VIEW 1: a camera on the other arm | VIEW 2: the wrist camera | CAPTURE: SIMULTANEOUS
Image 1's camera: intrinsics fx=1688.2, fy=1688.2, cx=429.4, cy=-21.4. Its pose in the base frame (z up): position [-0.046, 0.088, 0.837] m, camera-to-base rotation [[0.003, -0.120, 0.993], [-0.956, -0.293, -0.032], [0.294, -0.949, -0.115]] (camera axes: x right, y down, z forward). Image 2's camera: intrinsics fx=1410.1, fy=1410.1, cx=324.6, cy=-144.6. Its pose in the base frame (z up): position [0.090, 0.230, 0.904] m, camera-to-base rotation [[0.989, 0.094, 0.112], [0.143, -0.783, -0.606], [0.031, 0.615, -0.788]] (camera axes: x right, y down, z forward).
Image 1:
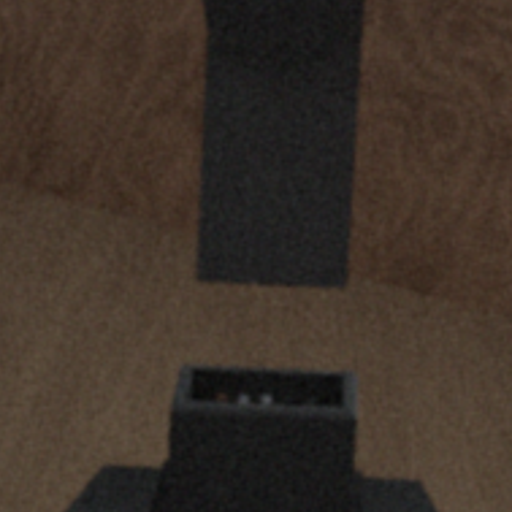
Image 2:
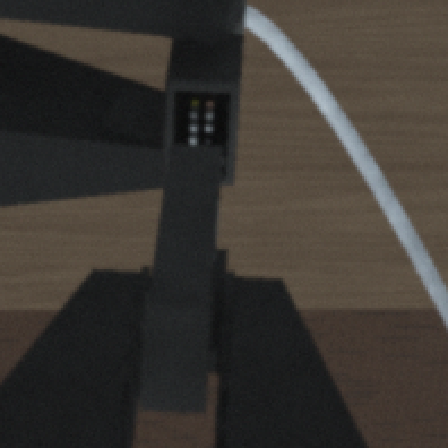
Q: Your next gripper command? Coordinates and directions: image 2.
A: It's lined up and straight, so slide it straight in.
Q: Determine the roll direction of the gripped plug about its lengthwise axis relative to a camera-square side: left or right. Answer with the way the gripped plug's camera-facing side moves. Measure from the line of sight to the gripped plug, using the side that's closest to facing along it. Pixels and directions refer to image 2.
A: left
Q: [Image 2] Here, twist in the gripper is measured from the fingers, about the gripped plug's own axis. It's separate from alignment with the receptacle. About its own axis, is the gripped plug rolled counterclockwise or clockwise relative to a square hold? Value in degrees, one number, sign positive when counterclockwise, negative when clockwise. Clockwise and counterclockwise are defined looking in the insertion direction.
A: 0
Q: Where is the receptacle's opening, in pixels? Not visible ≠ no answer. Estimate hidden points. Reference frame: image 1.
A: x=266, y=387
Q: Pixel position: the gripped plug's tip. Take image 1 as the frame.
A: x=273, y=273
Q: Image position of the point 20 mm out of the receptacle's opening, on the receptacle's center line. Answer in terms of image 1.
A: x=278, y=170
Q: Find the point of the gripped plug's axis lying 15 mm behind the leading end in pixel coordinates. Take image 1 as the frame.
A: x=282, y=108
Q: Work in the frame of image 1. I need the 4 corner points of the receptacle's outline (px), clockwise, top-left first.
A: x=192, y=367, x=344, y=374, x=343, y=408, x=185, y=401
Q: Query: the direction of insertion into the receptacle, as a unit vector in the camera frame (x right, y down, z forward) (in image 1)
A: [-0.07, 0.98, 0.17]
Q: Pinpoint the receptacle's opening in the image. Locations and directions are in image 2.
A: x=200, y=135
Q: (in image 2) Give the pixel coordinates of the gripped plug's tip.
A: x=194, y=186
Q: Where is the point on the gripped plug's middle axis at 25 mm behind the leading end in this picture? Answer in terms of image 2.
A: x=178, y=332
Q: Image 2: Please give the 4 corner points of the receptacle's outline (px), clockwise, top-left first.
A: x=174, y=90, x=230, y=93, x=225, y=180, x=170, y=176
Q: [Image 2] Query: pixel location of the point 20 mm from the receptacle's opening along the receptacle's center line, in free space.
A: x=189, y=236
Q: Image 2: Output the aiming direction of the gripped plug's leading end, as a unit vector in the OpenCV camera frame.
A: [-0.01, -0.41, 0.91]
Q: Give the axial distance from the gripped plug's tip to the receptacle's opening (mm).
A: 10.6 mm
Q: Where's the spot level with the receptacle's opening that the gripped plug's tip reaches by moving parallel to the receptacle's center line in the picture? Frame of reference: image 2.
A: x=200, y=135
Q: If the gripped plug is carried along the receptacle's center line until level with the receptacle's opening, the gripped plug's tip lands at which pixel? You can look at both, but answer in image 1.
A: x=266, y=387
